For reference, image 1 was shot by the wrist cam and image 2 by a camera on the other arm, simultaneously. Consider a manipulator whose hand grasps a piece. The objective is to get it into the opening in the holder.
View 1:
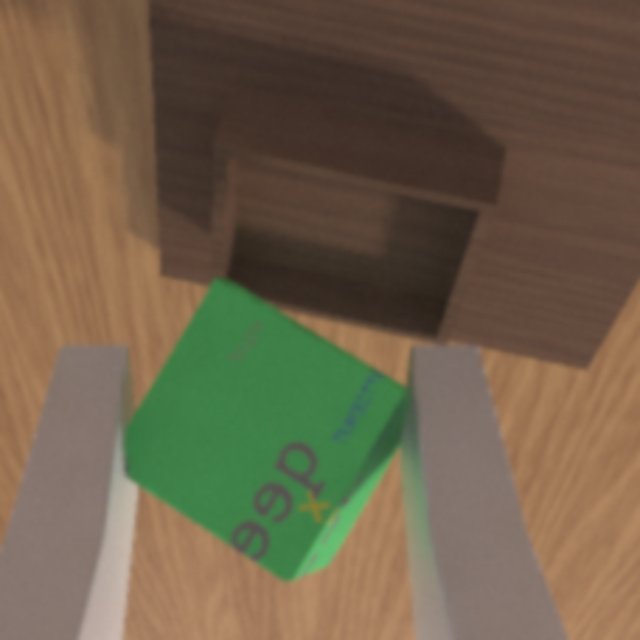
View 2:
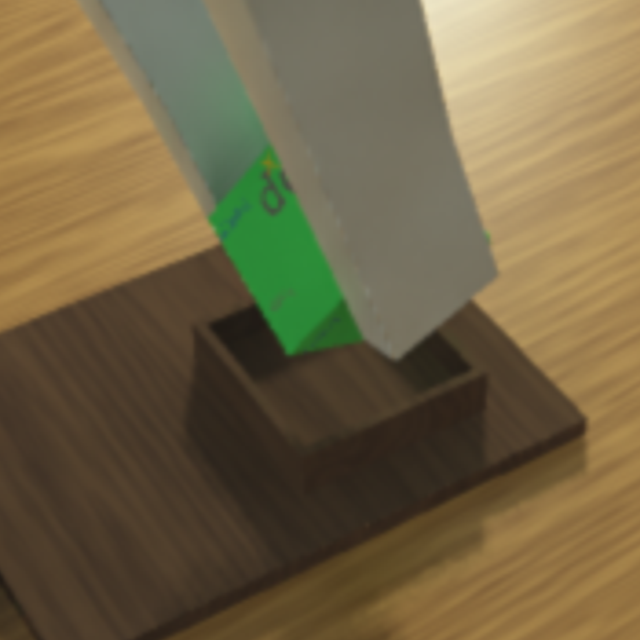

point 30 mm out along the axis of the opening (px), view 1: (289, 469)
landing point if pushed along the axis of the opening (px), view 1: (354, 231)
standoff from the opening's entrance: 16 mm
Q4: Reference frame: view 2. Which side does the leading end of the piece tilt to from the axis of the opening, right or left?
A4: left
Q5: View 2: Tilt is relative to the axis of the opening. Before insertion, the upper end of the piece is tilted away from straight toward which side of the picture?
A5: Right
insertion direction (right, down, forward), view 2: [-0.02, 0.68, 0.74]
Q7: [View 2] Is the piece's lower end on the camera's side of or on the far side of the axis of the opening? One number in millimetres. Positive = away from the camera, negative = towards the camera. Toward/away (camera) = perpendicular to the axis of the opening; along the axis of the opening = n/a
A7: -2
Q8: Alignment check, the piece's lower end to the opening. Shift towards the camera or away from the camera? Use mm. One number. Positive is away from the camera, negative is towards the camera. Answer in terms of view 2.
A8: +2
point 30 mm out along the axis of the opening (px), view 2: (339, 196)
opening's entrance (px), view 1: (340, 254)
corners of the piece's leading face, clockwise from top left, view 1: (224, 277), (402, 384), (422, 397), (267, 305)
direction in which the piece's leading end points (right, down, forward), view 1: [0.51, -0.86, 0.00]
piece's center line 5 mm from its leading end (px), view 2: (321, 259)
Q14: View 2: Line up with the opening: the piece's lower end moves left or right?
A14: right
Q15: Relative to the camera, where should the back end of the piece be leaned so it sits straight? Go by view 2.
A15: Away from the camera
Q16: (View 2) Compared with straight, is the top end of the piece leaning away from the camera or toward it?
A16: Toward
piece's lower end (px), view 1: (329, 340)
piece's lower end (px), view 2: (302, 280)
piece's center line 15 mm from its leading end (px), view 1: (262, 452)
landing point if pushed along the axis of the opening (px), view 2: (303, 355)
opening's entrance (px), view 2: (338, 346)
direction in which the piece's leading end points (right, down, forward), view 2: [-0.57, 0.54, 0.62]
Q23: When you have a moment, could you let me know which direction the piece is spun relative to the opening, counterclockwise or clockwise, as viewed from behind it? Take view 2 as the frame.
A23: Counterclockwise
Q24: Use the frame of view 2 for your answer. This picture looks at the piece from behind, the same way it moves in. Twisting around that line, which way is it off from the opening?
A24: Counterclockwise.
